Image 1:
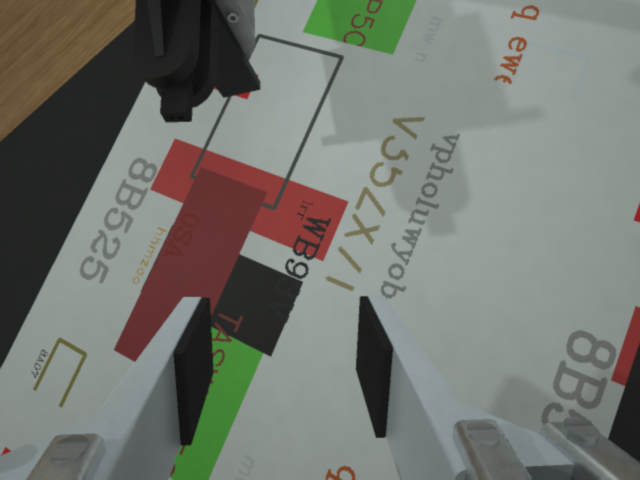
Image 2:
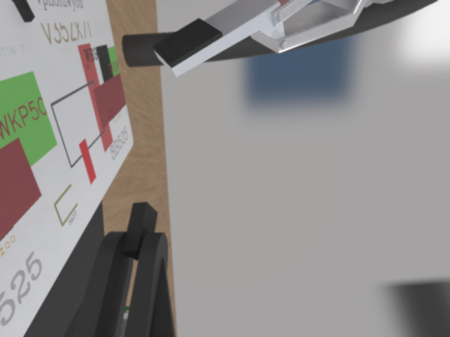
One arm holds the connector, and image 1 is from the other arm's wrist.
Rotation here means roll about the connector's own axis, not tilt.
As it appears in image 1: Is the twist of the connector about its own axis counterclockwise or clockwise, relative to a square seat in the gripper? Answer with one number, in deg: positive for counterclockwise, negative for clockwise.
-15
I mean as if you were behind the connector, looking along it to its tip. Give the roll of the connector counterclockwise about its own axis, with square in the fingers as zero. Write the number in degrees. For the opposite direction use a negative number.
+15
